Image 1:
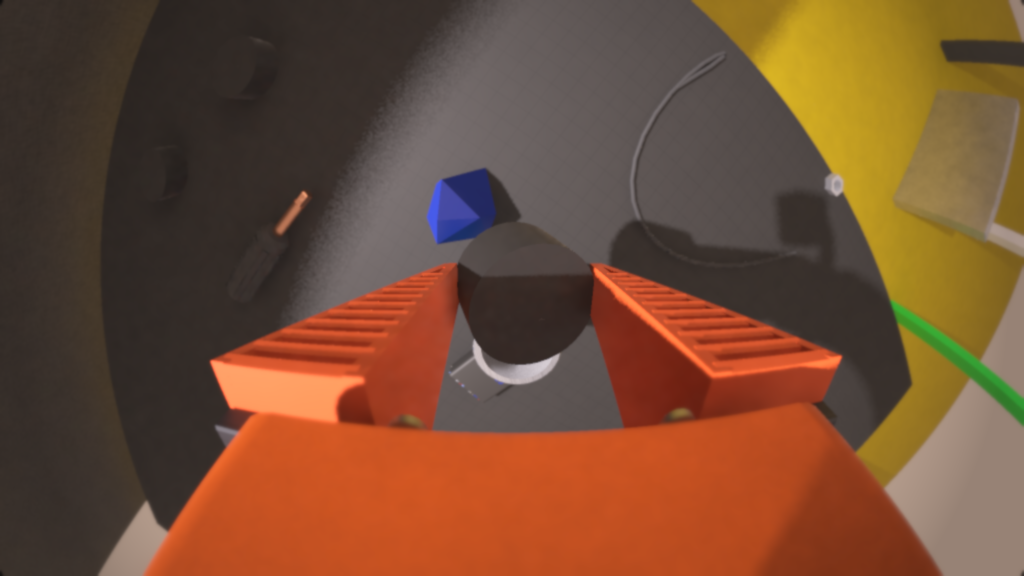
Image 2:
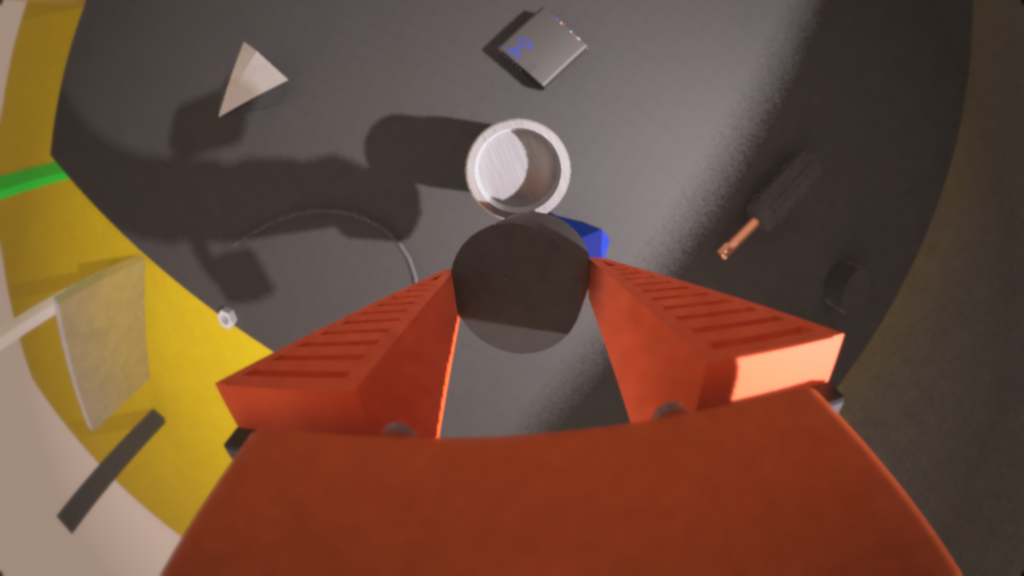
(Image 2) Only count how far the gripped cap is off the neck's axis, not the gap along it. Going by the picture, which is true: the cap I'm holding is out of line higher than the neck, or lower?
lower
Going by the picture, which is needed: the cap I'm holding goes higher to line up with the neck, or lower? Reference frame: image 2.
higher
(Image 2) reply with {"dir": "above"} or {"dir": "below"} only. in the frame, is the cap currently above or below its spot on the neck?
{"dir": "below"}
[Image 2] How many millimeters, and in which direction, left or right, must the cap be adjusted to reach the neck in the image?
6 mm, left
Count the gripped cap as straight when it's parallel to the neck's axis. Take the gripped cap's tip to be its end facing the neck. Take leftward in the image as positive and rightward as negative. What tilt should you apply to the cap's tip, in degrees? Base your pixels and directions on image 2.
18°
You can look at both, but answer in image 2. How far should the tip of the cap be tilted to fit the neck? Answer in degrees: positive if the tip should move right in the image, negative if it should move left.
-18°
